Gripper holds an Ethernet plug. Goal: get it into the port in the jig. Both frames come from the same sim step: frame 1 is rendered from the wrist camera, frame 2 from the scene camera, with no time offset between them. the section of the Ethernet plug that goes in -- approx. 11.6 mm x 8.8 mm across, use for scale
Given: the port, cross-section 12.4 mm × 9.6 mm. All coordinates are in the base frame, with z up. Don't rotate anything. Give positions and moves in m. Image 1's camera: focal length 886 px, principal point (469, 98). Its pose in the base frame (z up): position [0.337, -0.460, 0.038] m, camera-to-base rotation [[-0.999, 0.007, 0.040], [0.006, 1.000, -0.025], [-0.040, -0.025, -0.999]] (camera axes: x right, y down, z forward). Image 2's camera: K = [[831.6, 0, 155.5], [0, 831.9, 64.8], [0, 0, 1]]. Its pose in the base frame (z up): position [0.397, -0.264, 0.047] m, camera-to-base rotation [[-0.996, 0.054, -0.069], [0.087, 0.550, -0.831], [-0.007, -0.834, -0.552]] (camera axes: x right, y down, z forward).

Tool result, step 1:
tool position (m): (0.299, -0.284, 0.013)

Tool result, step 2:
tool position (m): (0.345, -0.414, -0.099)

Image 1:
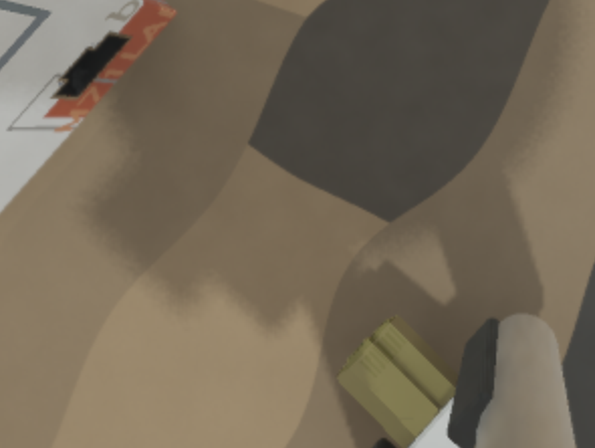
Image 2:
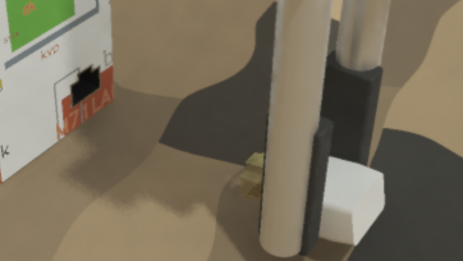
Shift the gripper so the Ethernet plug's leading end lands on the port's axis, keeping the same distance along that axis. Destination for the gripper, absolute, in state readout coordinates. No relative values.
(0.343, -0.416, -0.098)
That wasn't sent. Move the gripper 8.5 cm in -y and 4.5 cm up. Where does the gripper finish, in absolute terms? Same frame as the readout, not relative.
(0.345, -0.499, -0.054)
